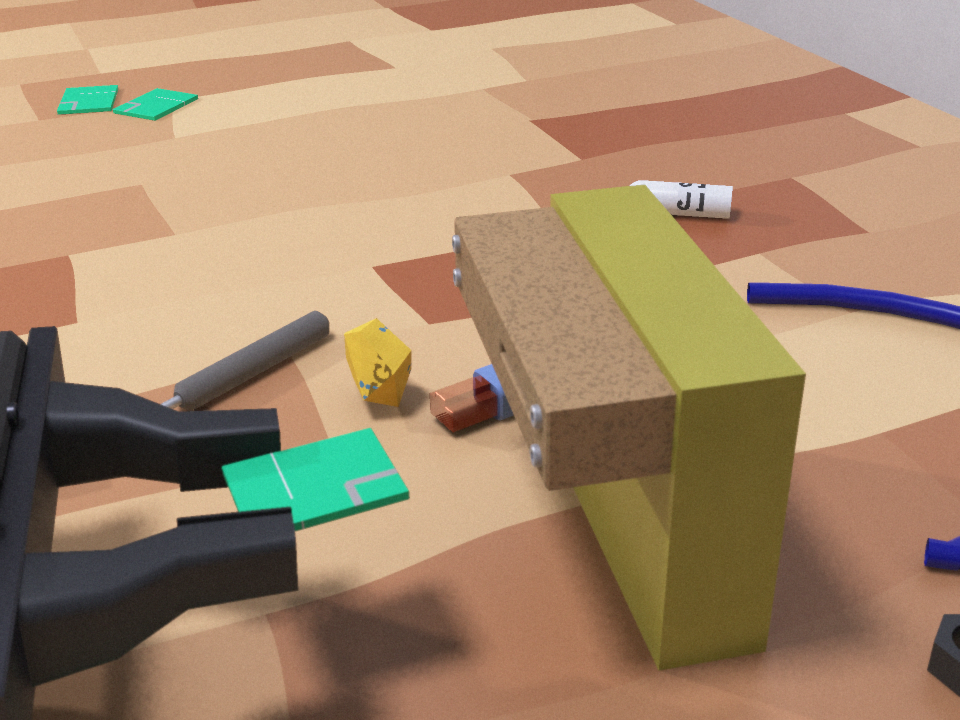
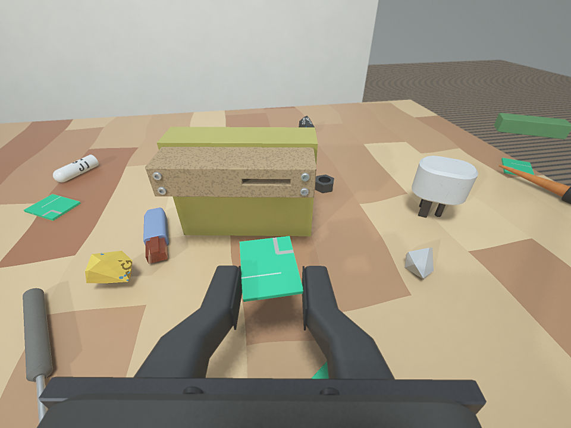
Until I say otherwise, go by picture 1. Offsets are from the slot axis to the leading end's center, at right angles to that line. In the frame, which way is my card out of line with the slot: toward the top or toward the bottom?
bottom

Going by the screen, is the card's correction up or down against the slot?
The correction is up on the screen.

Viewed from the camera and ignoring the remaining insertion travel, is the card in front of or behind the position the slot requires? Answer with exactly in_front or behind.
behind

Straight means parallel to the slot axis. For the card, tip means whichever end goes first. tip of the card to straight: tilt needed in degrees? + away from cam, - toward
-8°

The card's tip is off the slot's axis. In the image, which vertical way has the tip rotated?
Up

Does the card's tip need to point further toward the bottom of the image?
Yes

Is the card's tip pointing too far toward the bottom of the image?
No
